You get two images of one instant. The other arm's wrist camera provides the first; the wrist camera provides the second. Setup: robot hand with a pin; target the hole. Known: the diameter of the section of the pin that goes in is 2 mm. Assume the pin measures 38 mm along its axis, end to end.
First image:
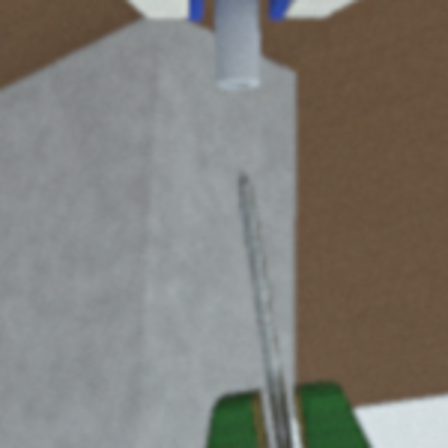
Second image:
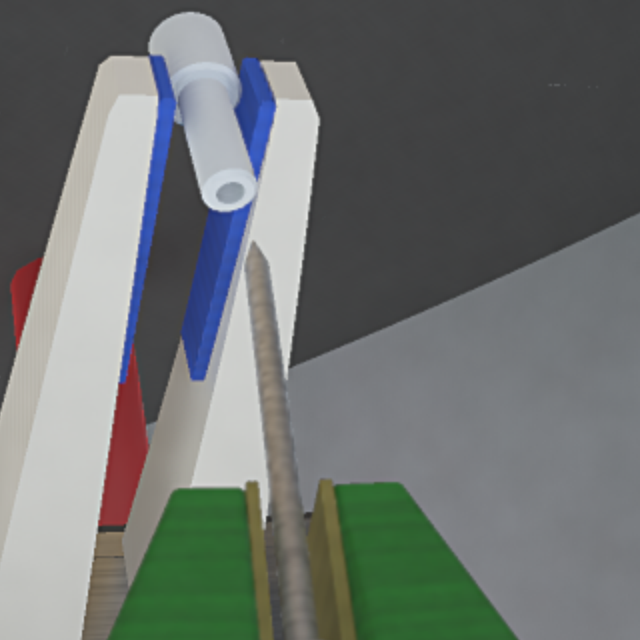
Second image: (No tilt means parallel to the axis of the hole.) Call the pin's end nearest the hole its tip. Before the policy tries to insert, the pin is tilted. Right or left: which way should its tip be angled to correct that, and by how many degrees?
Left, 6 degrees
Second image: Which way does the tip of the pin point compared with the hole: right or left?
Right
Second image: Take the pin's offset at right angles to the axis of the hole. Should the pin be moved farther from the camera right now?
Yes
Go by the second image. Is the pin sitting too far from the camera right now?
No
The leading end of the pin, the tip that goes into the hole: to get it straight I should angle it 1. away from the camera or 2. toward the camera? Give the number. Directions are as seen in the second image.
2
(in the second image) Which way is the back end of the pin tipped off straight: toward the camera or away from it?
The back end is tipped toward the camera.
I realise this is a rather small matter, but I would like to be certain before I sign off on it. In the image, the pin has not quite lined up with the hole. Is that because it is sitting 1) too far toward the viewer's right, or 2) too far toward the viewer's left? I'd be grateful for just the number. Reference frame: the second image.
1
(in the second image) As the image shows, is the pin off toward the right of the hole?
Yes
